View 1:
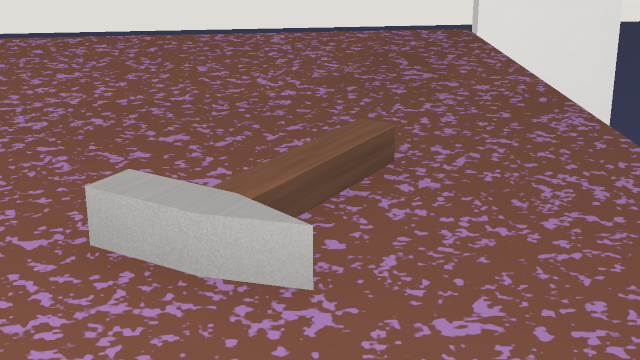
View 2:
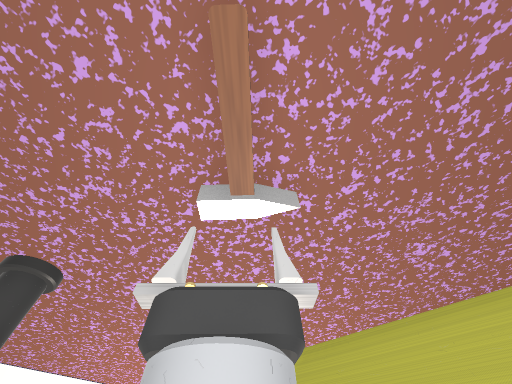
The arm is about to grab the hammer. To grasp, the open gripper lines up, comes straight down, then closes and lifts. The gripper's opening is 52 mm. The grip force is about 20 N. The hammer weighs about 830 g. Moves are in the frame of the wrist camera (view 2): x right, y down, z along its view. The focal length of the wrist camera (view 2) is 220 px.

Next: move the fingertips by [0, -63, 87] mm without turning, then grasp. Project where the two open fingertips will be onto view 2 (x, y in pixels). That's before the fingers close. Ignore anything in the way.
[218, 157] and [266, 158]

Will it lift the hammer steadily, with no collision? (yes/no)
no

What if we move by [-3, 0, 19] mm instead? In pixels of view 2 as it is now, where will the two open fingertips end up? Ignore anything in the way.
[199, 224] and [265, 224]

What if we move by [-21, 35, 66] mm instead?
[193, 252] and [246, 253]
